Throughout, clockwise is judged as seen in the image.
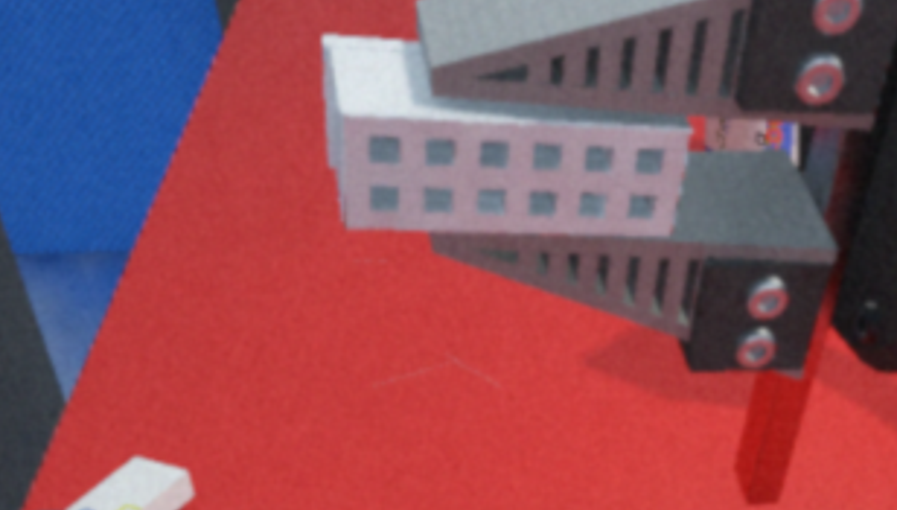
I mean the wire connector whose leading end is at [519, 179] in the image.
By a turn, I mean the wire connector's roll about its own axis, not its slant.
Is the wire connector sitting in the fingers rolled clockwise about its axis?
Yes

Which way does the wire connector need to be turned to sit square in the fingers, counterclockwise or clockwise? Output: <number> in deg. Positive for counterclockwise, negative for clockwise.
1.7
